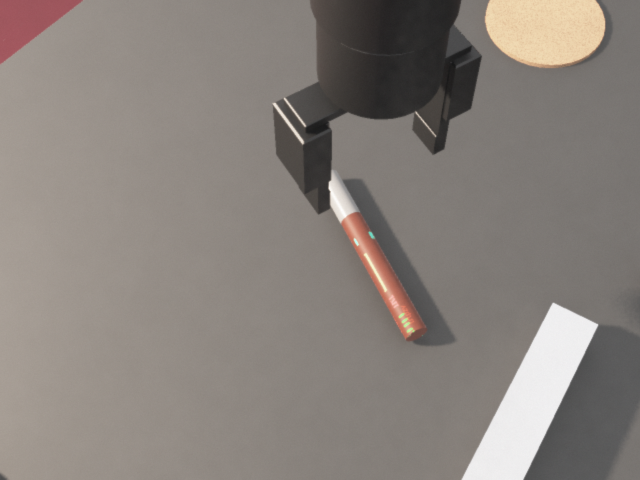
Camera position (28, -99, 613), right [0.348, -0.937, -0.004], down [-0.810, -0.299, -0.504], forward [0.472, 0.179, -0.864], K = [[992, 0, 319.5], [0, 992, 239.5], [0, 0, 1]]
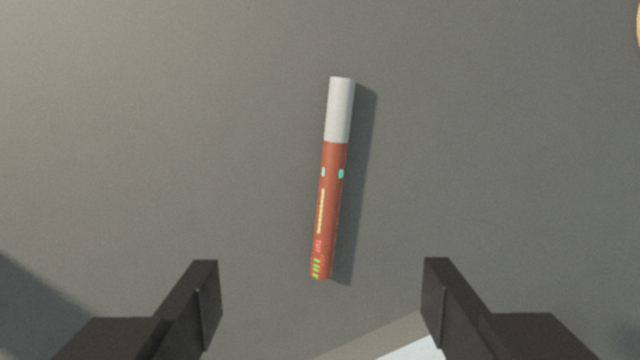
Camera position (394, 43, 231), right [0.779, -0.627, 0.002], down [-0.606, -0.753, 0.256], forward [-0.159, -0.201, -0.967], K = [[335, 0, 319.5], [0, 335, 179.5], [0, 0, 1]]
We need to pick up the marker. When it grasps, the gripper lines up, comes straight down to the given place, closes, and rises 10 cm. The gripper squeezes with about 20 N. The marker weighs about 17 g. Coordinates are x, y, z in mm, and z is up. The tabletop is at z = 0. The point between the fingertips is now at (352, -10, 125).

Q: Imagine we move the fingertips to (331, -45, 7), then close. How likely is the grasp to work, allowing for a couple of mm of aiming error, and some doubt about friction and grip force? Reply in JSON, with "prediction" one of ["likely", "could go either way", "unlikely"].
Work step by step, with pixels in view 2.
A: Open fingertips: (278, 245) and (377, 244)
Their height above the table: 7 mm
Way in: clear.
The fingers overlap it by 9 mm from their tips.
Width at the pads: 16 mm
Once gripped, the pads press on it head-on.
Weight: about 17 g
Center of mass: (331, 183), 48 mm horizontally from the middle of where it's gripped
The pads can hold that.
Answer: {"prediction": "likely"}

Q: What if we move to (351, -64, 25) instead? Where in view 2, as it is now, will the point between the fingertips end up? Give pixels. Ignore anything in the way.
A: (369, 259)

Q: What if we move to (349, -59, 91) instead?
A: (379, 320)

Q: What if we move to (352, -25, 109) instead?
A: (343, 290)

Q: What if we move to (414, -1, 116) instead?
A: (441, 155)

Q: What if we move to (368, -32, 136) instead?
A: (400, 323)

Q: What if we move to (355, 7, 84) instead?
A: (303, 207)
